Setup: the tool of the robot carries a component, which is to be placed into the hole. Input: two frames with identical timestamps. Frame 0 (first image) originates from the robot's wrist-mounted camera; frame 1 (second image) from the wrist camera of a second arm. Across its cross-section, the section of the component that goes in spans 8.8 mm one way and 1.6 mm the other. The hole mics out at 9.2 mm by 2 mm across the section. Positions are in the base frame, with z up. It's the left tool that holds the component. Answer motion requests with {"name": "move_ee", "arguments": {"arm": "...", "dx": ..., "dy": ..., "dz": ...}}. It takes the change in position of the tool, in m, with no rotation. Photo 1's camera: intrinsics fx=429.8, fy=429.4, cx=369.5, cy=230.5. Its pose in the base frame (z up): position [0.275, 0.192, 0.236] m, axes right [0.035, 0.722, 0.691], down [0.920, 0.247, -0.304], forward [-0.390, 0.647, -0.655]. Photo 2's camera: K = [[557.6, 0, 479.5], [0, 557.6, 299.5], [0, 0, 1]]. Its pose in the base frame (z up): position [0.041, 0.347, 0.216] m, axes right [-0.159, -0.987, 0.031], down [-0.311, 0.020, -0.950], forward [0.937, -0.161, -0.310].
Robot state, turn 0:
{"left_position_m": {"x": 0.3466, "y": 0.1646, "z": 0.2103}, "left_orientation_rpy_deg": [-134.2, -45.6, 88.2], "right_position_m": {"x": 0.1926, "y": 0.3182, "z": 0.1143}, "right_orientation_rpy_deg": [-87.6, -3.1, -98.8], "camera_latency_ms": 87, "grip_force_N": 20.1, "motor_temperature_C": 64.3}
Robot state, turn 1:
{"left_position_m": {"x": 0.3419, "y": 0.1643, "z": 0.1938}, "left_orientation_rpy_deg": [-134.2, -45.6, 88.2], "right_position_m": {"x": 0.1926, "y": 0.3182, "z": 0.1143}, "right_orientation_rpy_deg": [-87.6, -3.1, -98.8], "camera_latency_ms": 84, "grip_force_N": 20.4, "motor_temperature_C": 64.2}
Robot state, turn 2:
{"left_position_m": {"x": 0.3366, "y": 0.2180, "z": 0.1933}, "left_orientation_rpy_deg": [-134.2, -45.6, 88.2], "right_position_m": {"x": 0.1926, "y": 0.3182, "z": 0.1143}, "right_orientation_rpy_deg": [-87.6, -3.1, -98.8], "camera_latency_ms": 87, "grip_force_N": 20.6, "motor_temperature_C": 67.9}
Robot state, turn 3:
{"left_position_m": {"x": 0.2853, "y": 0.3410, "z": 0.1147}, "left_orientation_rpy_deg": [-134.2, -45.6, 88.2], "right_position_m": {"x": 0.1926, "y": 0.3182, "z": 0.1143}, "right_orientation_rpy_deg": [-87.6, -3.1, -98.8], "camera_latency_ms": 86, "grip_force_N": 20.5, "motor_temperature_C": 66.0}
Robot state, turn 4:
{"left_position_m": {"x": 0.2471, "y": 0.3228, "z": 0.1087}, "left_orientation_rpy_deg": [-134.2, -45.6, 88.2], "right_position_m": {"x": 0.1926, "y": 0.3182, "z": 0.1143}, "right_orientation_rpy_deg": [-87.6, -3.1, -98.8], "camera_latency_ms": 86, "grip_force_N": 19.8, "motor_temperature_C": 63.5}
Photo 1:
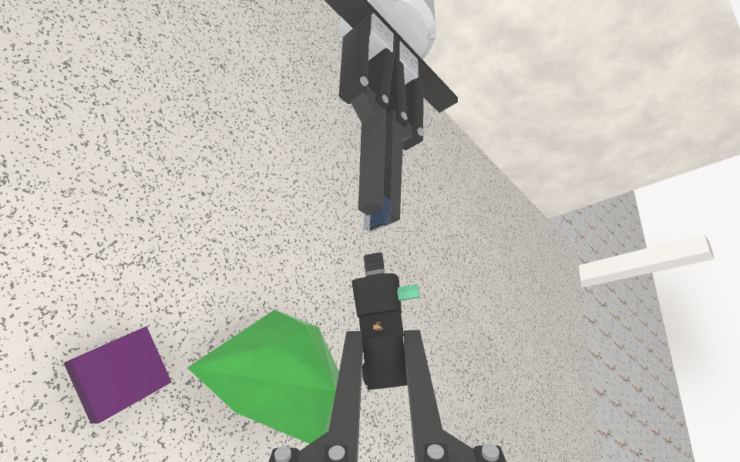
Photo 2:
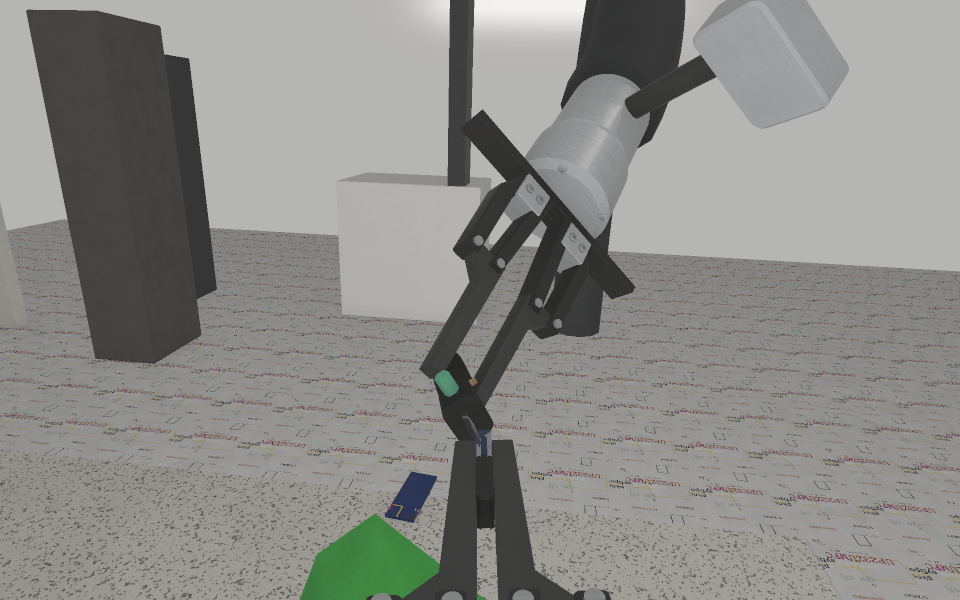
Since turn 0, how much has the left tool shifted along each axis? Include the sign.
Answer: {"x": -0.0995, "y": 0.1582, "z": -0.1016}

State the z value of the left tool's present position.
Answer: 0.1087 m

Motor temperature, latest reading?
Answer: 63.5 C
